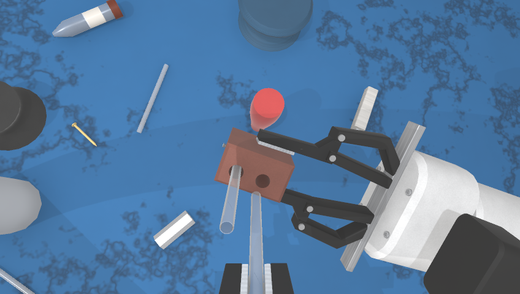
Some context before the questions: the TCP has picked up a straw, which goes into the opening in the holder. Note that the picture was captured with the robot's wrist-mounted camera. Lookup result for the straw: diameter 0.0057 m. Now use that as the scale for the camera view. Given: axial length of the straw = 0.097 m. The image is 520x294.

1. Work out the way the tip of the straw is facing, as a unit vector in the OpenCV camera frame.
[-0.01, -0.25, 0.97]

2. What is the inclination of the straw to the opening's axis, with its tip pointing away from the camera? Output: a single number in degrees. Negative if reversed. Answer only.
0

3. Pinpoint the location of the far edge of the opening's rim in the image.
(262, 188)

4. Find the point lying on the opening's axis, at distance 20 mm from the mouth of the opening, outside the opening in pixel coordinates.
(263, 194)

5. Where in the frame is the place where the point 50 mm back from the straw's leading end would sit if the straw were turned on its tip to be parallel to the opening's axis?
(256, 239)

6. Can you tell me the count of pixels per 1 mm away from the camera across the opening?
1.6

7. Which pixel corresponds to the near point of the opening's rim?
(262, 174)

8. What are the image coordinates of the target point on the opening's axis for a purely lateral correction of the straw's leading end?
(262, 181)

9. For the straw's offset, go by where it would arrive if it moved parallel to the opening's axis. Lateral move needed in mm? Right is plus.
4.2 mm

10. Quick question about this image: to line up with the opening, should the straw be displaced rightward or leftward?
It should be displaced rightward.

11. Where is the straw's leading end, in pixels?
(256, 195)

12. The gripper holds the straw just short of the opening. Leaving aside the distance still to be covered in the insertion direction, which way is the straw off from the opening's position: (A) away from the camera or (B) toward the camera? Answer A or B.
A

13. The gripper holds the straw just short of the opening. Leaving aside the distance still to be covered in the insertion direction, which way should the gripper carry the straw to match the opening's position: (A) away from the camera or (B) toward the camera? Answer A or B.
B

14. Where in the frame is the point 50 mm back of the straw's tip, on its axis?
(256, 238)

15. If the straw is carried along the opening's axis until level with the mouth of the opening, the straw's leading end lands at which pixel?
(256, 195)

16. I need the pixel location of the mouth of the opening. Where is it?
(262, 181)

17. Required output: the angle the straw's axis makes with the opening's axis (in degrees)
0°
